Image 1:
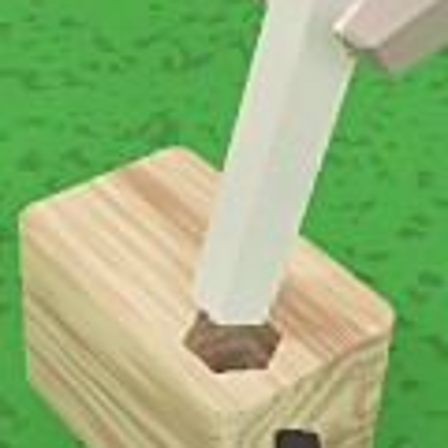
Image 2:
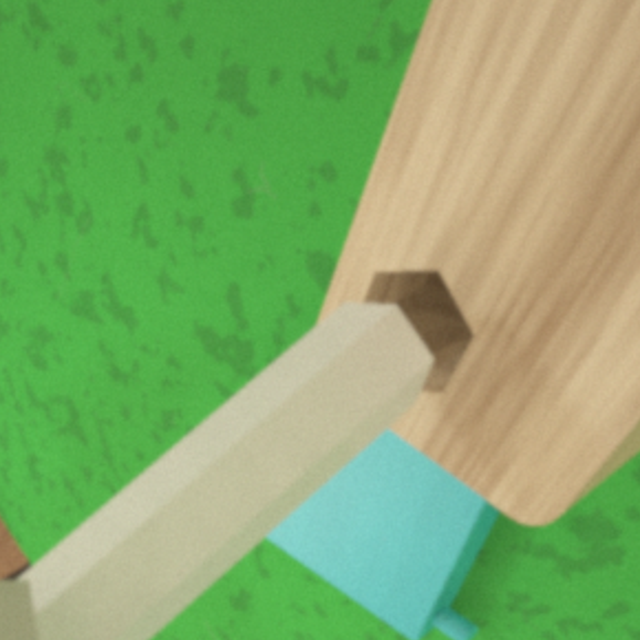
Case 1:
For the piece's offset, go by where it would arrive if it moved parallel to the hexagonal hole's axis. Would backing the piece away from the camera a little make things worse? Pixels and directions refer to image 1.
Yes
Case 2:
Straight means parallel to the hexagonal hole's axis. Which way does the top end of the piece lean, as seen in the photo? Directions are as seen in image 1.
Right
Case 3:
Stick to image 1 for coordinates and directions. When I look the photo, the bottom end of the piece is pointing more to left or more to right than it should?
left
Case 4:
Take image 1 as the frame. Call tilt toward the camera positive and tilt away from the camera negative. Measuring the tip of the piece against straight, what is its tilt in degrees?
-6°
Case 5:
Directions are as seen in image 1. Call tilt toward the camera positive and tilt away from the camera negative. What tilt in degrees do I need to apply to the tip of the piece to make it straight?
+6°
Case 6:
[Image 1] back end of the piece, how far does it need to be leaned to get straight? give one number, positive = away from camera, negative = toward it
+6°
